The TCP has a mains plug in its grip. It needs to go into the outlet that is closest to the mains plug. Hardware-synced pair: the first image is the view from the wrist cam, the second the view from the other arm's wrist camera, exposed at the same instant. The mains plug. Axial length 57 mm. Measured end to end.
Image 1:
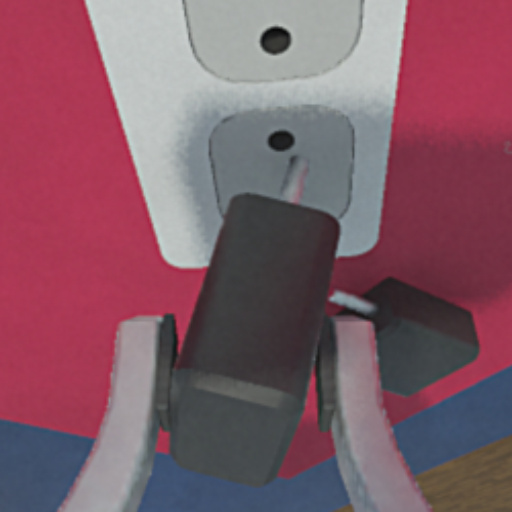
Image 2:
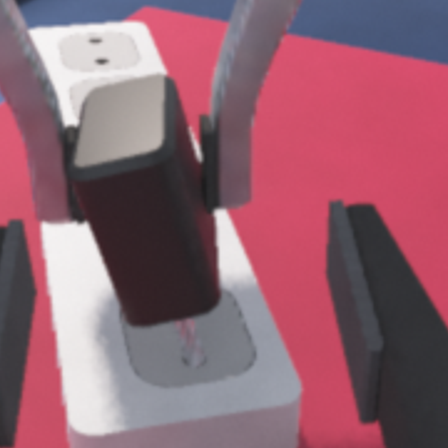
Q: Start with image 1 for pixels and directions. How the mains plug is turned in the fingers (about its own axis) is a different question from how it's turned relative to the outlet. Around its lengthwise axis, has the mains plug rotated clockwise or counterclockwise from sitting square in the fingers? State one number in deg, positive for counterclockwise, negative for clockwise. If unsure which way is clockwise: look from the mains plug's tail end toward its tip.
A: -6.4

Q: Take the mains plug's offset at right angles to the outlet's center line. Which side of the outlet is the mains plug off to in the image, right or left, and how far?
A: Right, 1.5 mm

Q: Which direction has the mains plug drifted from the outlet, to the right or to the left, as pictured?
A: It has drifted to the right.

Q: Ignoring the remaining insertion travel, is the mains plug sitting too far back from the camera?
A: Yes.

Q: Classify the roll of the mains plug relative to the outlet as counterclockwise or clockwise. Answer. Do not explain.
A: Clockwise

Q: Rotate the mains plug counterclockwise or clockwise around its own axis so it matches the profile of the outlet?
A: Counterclockwise

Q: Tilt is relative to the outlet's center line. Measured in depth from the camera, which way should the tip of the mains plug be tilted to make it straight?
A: Toward the camera

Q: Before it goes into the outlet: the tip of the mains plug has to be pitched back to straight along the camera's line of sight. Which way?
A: Toward the lens

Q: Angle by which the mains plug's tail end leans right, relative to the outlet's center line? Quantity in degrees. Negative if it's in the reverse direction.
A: -14.3
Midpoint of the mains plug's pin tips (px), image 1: (291, 195)
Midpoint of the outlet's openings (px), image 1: (283, 176)
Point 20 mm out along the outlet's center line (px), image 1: (289, 254)
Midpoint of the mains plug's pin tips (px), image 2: (195, 333)
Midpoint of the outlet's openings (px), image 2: (186, 331)
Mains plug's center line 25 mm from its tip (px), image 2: (166, 246)
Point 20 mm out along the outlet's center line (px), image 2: (185, 261)
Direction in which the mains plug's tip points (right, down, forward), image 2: [0.23, 0.80, 0.55]
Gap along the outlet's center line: 2.2 mm
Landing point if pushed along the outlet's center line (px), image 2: (195, 340)
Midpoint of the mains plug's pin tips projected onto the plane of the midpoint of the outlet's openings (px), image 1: (291, 188)

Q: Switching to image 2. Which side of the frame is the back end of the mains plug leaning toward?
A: Left

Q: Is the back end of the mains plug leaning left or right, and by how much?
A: Left, 14.6°
